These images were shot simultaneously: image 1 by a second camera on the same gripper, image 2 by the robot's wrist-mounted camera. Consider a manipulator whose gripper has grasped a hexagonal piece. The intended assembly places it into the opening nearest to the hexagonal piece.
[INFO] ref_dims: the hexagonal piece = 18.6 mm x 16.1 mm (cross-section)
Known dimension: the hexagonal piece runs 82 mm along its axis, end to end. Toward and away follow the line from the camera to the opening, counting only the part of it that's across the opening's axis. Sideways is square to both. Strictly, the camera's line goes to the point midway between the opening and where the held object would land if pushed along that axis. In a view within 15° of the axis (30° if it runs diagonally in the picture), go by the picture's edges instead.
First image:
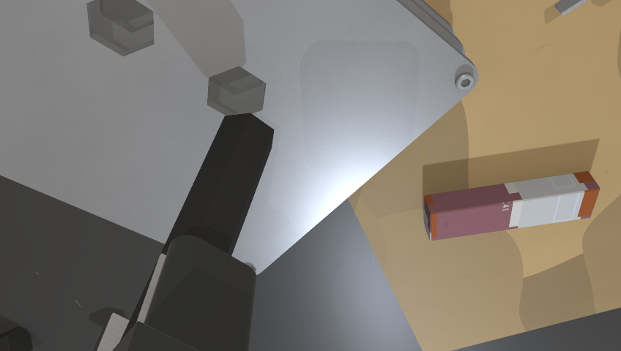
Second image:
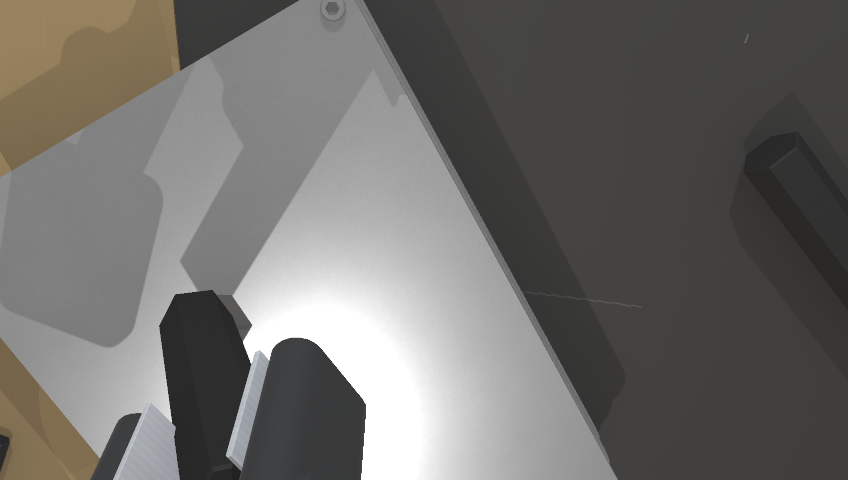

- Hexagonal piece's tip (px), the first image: (249, 131)
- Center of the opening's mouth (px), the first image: (236, 94)
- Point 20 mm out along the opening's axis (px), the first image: (234, 131)
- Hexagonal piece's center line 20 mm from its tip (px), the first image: (228, 179)
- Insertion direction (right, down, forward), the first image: [-0.07, -0.67, 0.74]
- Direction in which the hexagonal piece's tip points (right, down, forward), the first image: [0.24, -0.77, 0.59]
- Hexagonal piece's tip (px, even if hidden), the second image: (196, 320)
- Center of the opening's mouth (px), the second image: (214, 324)
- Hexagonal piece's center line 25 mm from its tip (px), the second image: (206, 359)
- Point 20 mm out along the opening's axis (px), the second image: (195, 359)
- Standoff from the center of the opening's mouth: 12.0 mm
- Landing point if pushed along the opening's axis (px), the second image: (207, 301)
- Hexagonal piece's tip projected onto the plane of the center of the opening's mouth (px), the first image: (249, 109)
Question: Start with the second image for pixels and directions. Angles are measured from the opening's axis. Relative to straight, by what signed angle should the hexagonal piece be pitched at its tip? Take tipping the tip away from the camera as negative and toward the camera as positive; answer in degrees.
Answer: +13°
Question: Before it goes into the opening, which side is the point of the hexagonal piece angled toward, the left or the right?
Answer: It's angled toward the left.
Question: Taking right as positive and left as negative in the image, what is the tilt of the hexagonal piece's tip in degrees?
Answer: -16°
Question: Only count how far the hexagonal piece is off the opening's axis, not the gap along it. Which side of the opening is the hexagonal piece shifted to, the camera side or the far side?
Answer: The camera side, 5.5 mm.
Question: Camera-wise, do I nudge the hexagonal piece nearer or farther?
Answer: farther
